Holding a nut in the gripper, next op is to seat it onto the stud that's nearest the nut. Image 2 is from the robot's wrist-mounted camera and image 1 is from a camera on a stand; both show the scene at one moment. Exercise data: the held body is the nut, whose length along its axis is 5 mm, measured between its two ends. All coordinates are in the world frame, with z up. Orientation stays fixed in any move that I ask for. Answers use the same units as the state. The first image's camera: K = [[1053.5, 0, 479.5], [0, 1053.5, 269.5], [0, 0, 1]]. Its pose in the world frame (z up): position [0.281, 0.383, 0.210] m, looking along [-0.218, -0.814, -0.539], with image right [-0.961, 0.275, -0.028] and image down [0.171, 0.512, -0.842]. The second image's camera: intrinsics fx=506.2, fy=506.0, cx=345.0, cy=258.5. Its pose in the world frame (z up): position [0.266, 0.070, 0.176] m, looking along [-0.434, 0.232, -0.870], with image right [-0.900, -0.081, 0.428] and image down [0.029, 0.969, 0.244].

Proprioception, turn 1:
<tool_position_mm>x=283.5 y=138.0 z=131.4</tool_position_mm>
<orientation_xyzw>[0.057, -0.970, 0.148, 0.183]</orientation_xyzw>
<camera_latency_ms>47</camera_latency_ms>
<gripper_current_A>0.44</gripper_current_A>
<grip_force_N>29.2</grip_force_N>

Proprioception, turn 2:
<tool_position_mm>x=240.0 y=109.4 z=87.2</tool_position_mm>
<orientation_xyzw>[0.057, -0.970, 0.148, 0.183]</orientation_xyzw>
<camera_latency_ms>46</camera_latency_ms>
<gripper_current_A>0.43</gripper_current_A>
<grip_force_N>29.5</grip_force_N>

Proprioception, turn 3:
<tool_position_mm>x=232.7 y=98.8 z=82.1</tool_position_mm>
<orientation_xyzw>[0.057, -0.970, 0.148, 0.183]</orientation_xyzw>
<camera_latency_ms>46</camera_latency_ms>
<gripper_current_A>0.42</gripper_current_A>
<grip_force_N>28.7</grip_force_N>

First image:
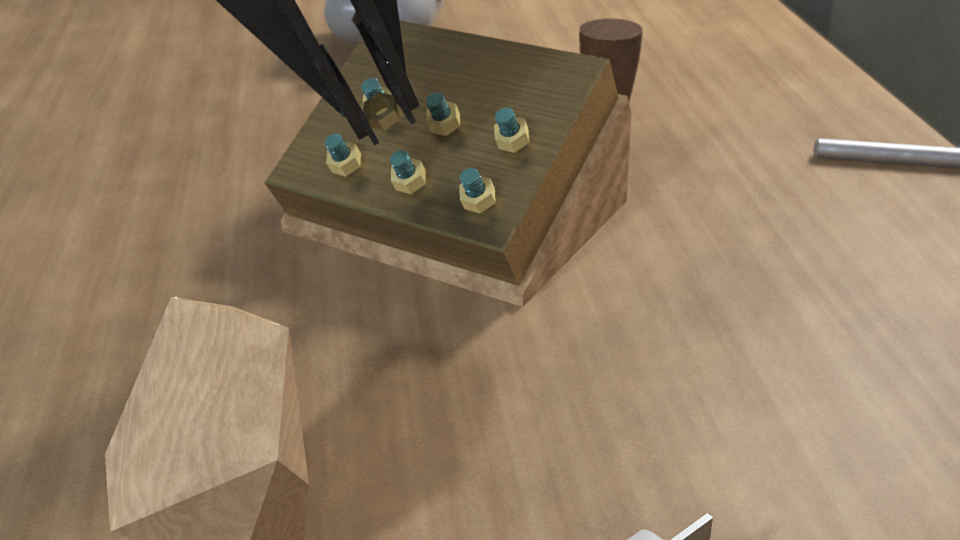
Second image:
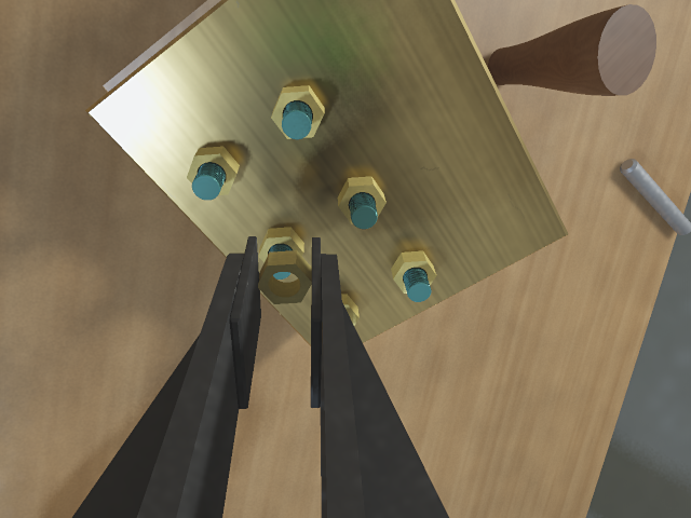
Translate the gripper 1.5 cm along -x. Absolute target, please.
x=217.7 y=98.8 z=82.1

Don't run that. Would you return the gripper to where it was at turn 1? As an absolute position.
x=283.5 y=138.0 z=131.4

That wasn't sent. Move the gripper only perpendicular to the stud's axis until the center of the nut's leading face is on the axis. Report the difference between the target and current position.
x=1.0 y=6.8 z=-2.8

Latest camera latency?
46 ms
